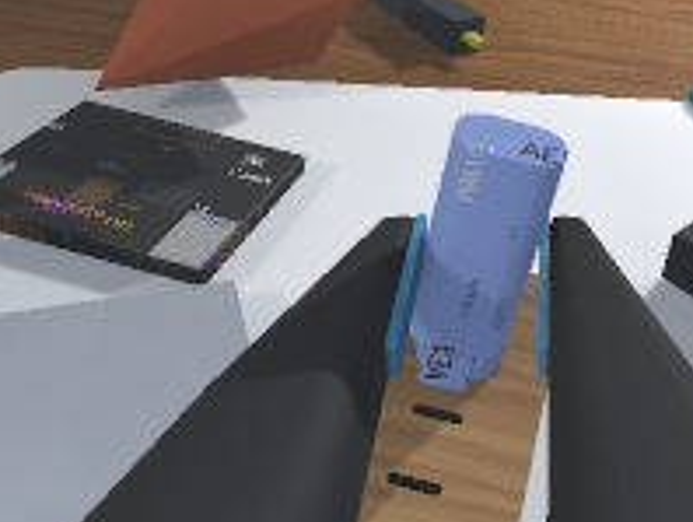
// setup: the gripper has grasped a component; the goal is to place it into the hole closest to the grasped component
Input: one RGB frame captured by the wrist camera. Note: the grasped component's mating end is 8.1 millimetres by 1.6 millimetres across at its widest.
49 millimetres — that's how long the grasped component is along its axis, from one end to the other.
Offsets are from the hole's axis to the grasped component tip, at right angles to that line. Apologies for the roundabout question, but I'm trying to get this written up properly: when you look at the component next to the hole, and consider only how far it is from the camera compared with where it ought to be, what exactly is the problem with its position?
It's too close to the camera
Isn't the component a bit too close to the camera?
Yes
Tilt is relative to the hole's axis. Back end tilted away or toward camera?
toward
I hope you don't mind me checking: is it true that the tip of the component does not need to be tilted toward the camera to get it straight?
No
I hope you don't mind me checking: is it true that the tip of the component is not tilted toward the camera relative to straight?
Yes
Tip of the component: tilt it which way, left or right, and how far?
4.5° to the right
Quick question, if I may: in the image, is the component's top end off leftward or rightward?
It is off 4.5° rightward.
